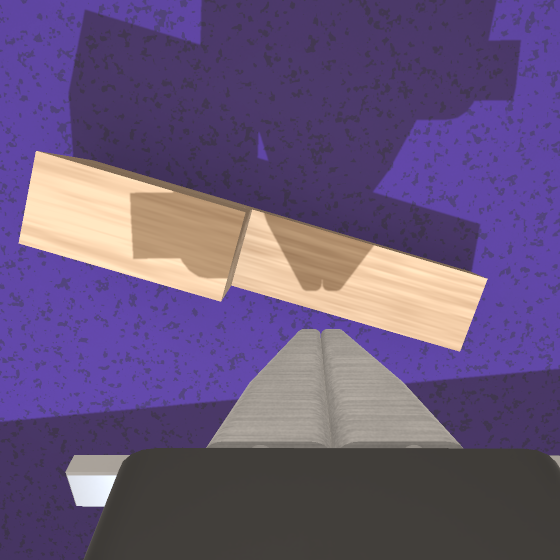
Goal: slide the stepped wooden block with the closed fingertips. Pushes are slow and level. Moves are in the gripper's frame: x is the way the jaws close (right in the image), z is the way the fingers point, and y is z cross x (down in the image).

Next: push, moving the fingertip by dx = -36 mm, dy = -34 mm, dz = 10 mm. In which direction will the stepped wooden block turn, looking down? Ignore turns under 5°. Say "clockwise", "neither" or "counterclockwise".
neither
